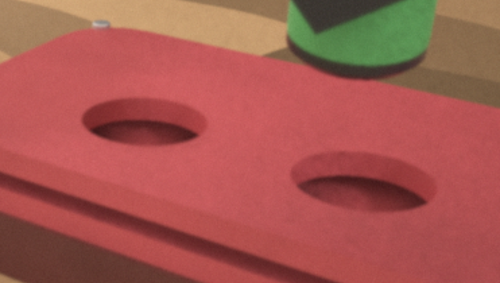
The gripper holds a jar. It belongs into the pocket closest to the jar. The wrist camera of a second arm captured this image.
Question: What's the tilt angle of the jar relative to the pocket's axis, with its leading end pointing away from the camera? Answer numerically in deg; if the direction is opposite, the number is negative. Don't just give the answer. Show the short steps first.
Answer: Leading end at (354, 51)
10 mm back along its center line: (360, 8)
If it were straight, that would be at (360, 5)
The difference has a component of 2.3 px nearer to the camera
At about 1.44 px/mm, that's 2.3 / 1.44 = 1.6 mm
Its rear end leans asin(1.6 / 10) = 9° that way, so its leading end points further from the camera
Final answer: 9
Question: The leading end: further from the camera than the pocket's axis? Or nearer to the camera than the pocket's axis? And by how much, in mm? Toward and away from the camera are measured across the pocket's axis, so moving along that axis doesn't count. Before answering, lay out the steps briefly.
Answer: Leading end at (354, 51), pocket at (362, 180)
Gap along the axis ≈ 34.5 mm
Pushed straight in, it lands at (336, 200)
Its miss has a component of 23.3 px nearer to the camera
Scale that way ≈ 1.91 px/mm
Offset = 23.3 / 1.91 = 12.2 mm
Final answer: Nearer, 12.2 mm
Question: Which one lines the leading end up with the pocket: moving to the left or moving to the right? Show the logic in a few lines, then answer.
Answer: Leading end at (354, 51), pocket at (362, 180)
Gap along the axis ≈ 34.5 mm
Pushed straight in, it lands at (336, 200)
Its miss has a component of 23.6 px to the left
Scale that way ≈ 4.72 px/mm
Offset = 23.6 / 4.72 = 5.0 mm
Final answer: Right
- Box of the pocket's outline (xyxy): [290, 151, 437, 212]
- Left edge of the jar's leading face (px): (295, 45)
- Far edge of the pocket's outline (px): (365, 152)
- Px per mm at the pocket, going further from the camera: 1.8
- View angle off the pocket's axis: 65°
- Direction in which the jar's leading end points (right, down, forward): [0.05, 0.84, 0.54]
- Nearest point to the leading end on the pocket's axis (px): (381, 35)
